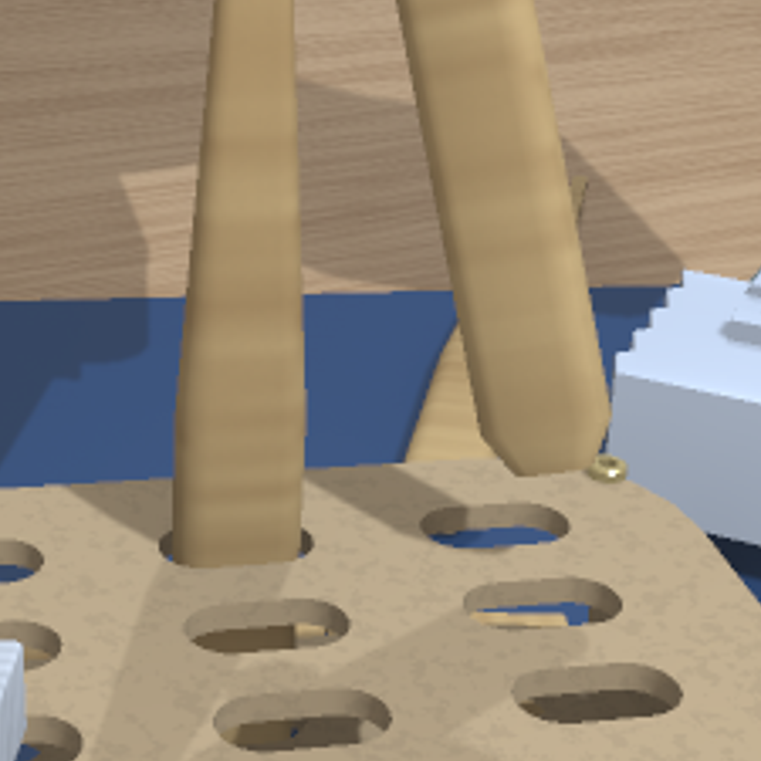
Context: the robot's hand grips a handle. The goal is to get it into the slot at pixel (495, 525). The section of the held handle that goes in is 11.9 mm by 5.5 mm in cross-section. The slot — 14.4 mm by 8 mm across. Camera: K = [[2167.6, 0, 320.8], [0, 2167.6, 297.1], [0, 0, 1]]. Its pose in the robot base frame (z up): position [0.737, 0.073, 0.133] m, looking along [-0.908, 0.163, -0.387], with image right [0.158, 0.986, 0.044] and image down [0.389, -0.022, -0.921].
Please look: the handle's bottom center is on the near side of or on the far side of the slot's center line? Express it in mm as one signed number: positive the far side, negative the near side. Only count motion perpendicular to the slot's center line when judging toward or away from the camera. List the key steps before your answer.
Bottom at (554,469), slot at (495,525)
Gap along the axis ≈ 11.0 mm
Pushed straight in, it lands at (543,578)
Its miss has a component of 48.2 px to the near side
Scale that way ≈ 5.3 px/mm
Offset = 48.2 / 5.3 = 9.1 mm
Answer: -9.1
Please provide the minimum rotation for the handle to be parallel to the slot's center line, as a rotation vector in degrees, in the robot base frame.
[-11, 19, 0]
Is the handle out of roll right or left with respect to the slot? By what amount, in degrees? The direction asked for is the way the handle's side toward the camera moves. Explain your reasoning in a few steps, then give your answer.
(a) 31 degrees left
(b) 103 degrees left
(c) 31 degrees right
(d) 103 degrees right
Across its bottom, its midline runs from (515,474) to (593,465)
Matched to the slot, that would run from (516,479) to (592,460)
So it's rolled about 31° left
Answer: a
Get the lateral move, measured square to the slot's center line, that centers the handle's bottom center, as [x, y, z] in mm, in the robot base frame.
[-10.1, -2.1, 0.0]
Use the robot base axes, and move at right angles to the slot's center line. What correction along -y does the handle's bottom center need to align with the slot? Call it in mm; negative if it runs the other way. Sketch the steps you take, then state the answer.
Move right ≈ -4.9 mm, along [0.28, 0.96, 0.00]
Move to the far side ≈ 9.1 mm, along [-0.96, 0.28, 0.00]
y: -4.9 × 0.96 + 9.1 × 0.28 = -2.2 mm
Answer: 2.2
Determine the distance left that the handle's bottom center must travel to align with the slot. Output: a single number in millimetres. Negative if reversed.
4.9
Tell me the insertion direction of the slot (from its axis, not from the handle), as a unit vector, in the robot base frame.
[0.00, 0.00, -1.00]
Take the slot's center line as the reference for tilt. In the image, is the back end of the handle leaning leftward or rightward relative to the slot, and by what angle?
Leftward, 16°
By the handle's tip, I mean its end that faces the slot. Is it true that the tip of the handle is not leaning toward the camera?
No
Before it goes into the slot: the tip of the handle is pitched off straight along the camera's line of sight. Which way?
Toward the lens
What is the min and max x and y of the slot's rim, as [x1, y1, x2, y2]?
[420, 502, 569, 548]
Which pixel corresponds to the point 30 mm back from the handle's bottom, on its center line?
(490,134)
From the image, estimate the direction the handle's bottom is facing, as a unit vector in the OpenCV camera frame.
[0.20, 0.98, 0.10]
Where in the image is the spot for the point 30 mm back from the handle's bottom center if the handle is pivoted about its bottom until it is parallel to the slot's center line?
(585,146)
